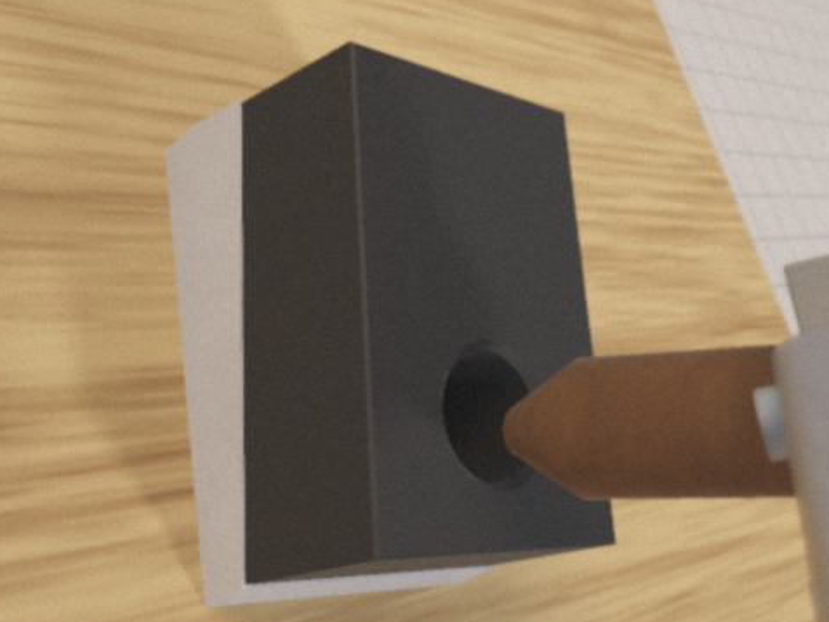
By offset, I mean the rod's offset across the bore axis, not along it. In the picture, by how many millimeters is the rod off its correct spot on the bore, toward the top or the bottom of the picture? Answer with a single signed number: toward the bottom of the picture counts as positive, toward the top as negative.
+2.5 mm

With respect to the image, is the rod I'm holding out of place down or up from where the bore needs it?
down

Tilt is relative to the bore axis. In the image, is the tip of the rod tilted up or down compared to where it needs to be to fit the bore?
up

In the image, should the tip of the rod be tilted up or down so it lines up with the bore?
down

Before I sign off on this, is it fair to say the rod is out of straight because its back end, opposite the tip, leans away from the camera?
Yes

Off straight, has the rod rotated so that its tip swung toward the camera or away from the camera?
Toward the camera

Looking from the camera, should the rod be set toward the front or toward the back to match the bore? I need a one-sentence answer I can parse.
It should be set toward the back.

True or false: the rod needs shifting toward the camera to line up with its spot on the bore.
False
